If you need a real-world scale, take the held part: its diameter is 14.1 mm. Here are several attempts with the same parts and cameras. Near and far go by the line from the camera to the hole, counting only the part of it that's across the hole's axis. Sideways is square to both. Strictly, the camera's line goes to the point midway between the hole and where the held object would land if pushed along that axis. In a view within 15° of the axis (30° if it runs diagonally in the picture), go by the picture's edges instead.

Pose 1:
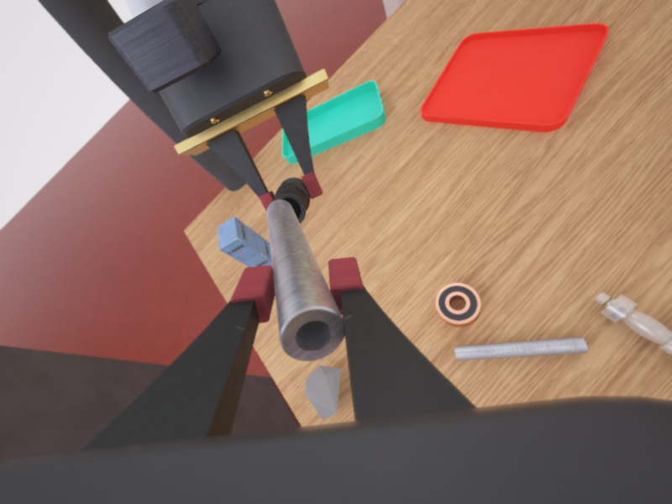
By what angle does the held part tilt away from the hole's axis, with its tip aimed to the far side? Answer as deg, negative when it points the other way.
5
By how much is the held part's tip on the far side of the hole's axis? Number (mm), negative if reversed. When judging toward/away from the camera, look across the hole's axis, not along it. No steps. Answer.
-0.7
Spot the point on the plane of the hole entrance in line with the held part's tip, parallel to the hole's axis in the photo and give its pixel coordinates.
[282, 207]
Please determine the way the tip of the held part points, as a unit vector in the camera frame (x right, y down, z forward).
[-0.24, -0.38, 0.89]

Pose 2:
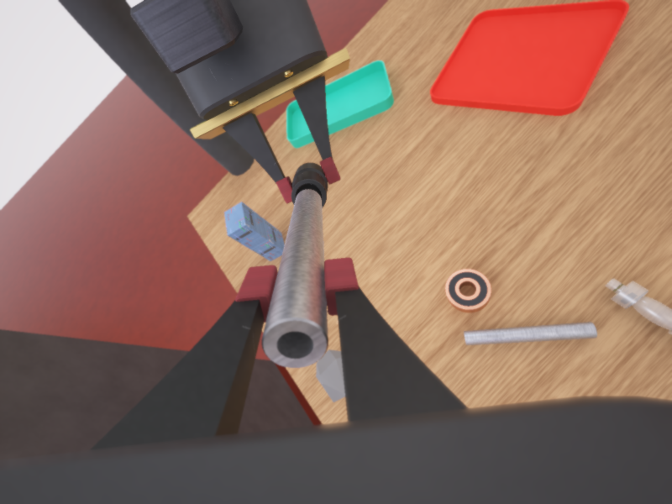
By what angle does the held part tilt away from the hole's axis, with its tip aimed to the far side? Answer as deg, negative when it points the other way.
0
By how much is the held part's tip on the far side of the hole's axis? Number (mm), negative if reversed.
0.0
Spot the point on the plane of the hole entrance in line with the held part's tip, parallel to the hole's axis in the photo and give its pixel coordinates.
[309, 197]
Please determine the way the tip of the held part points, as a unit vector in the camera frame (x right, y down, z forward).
[-0.06, -0.45, 0.89]

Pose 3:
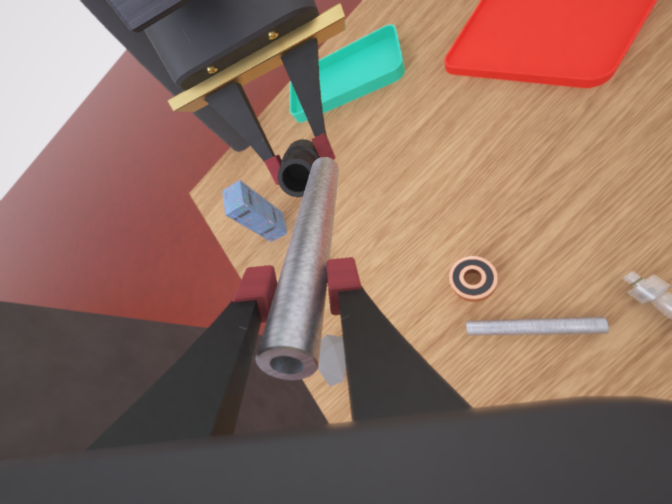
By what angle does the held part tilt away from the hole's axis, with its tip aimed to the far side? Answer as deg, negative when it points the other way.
-9
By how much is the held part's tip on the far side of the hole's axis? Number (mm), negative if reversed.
-7.7
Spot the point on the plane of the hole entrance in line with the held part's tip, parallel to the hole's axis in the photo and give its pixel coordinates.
[325, 170]
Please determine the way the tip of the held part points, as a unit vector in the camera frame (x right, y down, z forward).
[0.05, -0.64, 0.77]

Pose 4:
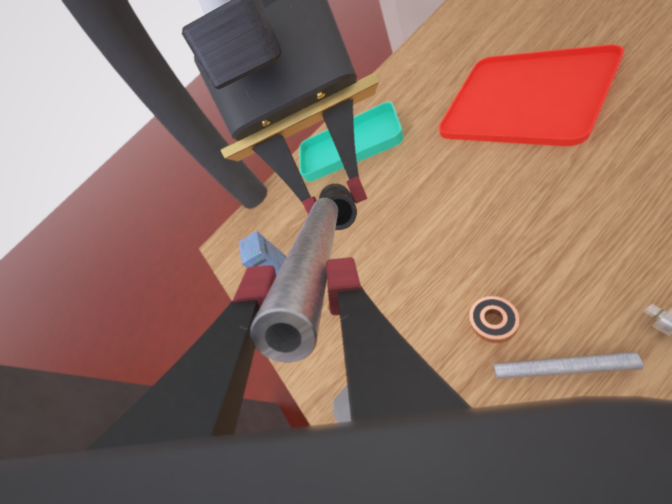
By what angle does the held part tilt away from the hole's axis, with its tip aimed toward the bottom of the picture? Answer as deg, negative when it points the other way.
-4
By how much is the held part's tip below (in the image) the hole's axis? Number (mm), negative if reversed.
-1.8
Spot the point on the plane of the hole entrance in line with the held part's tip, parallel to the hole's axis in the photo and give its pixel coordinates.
[325, 209]
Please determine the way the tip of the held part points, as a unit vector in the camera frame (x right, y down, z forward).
[0.04, -0.39, 0.92]
